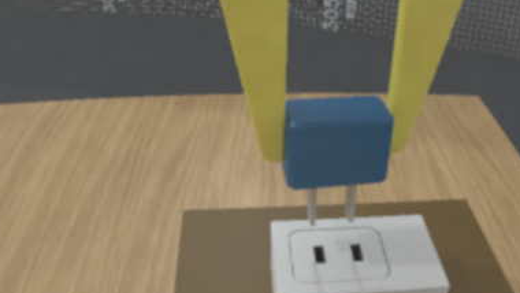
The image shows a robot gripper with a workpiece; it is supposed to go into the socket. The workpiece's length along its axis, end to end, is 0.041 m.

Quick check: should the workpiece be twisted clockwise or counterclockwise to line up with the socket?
clockwise
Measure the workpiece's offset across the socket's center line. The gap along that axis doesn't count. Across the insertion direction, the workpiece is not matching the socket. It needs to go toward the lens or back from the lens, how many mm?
Toward the lens, 4.9 mm.
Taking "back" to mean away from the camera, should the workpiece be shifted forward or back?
forward
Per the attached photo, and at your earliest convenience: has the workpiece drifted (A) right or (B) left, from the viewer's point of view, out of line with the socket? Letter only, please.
B
